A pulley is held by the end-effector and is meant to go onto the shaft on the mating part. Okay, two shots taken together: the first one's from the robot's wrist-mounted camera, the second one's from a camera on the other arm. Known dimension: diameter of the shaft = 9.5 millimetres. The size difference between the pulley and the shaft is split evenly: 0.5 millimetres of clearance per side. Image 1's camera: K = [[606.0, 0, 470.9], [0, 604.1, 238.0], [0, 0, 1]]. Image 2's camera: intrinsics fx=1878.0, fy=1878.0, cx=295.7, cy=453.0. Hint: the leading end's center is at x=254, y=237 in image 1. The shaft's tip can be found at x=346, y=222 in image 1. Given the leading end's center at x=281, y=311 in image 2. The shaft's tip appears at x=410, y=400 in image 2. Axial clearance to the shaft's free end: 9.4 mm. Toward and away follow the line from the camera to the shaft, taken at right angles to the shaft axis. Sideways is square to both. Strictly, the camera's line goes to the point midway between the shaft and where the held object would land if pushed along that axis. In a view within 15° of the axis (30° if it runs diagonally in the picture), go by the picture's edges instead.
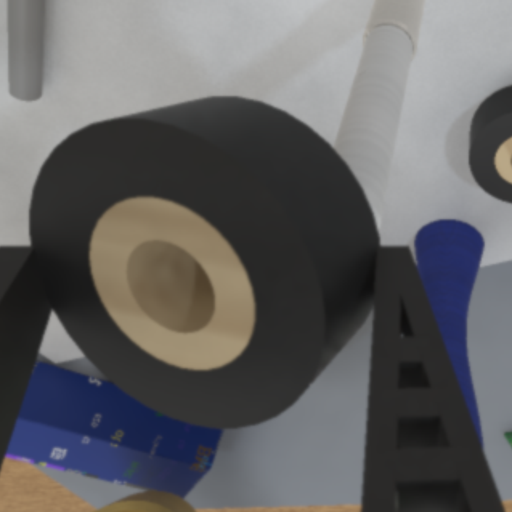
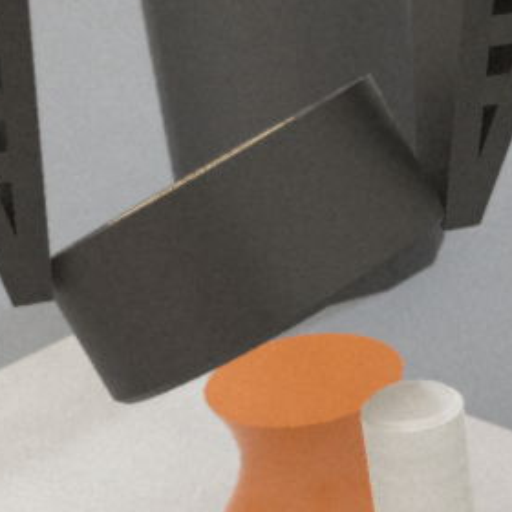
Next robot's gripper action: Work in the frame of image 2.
Tilt the pulley's tail end 21° right and 17° toward the camera, pivoting on its leading end. Move the pulley 10.5 mm right and 3.1 mm toward the camera. Then push it straight on.
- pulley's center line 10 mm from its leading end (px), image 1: x=200, y=269
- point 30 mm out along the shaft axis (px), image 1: x=298, y=417
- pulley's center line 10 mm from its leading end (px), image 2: x=226, y=215
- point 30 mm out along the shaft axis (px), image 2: x=369, y=87
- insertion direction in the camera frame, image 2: [0.14, 0.87, 0.48]
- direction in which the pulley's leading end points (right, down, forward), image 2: [0.49, 0.85, 0.17]
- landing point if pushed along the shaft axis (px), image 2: x=296, y=401
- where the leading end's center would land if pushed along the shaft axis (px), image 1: x=273, y=187
